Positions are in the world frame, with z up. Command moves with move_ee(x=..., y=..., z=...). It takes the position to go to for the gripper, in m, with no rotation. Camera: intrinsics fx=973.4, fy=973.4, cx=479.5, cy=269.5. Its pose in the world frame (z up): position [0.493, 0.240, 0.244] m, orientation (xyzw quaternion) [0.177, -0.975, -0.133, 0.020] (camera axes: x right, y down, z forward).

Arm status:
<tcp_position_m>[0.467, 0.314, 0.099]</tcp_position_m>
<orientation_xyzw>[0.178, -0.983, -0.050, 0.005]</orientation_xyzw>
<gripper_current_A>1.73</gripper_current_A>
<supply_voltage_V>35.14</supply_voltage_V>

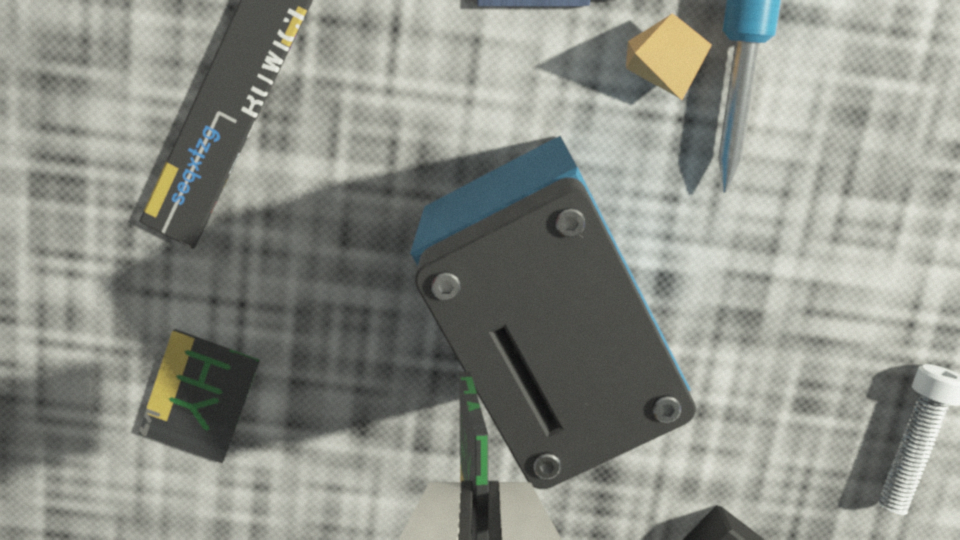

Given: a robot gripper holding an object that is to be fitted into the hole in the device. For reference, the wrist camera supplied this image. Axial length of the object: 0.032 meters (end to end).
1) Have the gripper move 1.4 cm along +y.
move_ee(x=0.467, y=0.328, z=0.099)
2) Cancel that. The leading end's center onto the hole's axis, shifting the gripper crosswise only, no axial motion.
move_ee(x=0.458, y=0.304, z=0.099)
